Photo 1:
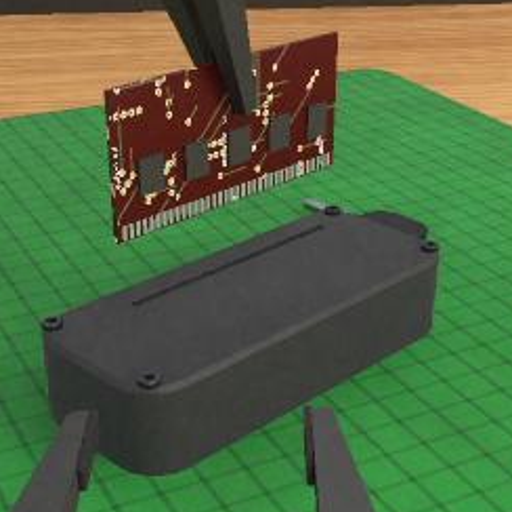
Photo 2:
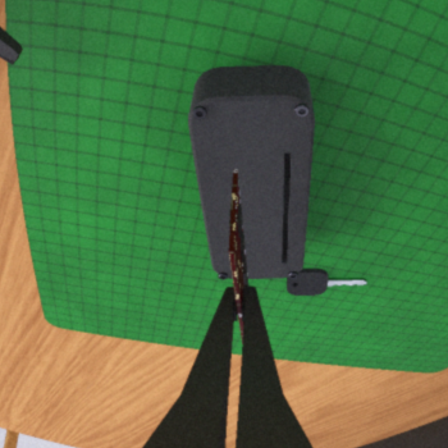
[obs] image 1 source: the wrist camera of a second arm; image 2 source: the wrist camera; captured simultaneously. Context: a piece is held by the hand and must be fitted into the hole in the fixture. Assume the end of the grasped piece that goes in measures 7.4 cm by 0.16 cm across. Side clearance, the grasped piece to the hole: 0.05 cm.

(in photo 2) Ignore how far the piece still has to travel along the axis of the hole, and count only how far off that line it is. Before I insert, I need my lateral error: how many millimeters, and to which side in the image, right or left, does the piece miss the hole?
18.9 mm, left
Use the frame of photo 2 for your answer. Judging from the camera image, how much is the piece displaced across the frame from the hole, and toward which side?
18.9 mm toward the left
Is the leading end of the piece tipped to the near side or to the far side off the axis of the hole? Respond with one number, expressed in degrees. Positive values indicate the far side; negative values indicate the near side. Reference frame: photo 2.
0
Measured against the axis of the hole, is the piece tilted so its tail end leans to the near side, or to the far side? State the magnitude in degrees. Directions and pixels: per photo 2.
0°
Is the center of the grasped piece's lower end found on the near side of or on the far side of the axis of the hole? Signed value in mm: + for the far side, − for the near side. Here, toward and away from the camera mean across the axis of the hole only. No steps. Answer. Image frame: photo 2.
-18.5
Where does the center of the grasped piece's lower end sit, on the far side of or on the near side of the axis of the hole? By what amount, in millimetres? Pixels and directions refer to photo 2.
18.5 mm to the near side
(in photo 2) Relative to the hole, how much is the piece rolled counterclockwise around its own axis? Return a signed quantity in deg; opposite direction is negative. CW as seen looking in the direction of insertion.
1
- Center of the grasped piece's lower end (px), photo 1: (232, 200)
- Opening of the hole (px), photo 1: (234, 262)
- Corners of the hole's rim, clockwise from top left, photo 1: (130, 302), (318, 225), (325, 227), (137, 305)
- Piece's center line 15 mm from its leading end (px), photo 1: (232, 142)
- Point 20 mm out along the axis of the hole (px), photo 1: (234, 196)
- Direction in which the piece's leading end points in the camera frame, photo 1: [-0.01, 0.86, 0.51]
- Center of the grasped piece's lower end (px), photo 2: (242, 239)
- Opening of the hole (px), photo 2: (286, 215)
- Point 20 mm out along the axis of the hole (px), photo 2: (287, 249)
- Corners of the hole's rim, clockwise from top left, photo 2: (284, 154), (291, 154), (287, 262), (282, 262)
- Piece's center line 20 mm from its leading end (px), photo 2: (241, 280)
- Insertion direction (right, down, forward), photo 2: [-0.01, -0.81, 0.59]
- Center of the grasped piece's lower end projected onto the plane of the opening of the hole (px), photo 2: (243, 187)
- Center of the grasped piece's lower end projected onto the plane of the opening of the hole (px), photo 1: (233, 305)
